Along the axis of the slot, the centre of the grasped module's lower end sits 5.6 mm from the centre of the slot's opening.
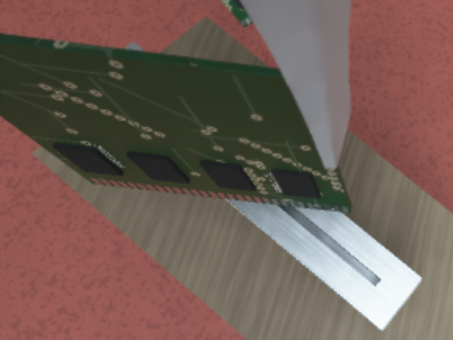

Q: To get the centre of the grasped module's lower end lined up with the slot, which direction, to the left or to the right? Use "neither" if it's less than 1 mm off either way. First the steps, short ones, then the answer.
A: Leading end at (224, 195), slot at (285, 206)
Gap along the axis ≈ 5.6 mm
Pushed straight in, it lands at (231, 200)
Its miss has a component of 54.8 px to the left
Scale that way ≈ 4.31 px/mm
Offset = 54.8 / 4.31 = 12.7 mm
Answer: right
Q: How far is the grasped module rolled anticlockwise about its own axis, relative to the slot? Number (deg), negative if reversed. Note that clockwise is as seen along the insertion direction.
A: 31
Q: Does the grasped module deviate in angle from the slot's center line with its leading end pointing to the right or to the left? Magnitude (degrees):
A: right, 4°
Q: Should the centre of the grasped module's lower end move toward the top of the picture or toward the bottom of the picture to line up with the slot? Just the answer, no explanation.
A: down
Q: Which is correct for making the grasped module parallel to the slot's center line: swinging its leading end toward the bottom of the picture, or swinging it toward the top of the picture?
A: up
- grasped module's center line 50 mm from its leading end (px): (115, 69)
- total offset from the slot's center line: 12.7 mm
